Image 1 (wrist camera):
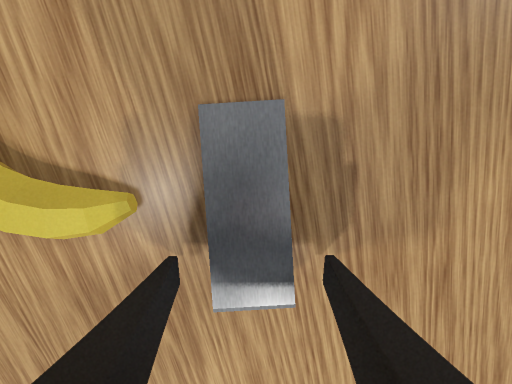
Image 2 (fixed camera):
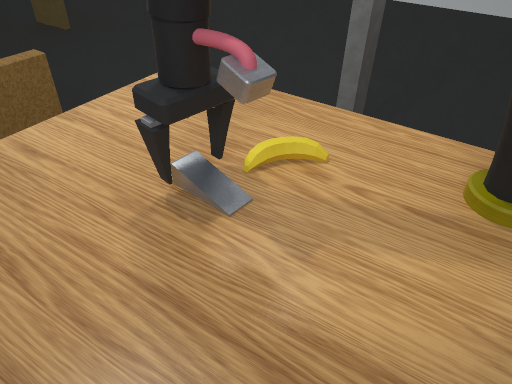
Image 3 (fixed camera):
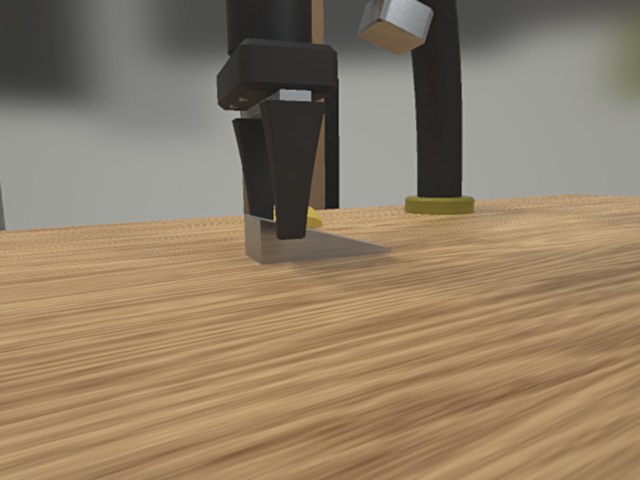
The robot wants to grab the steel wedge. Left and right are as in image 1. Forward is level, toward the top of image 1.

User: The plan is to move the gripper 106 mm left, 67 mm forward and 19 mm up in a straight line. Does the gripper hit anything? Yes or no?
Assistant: Yes
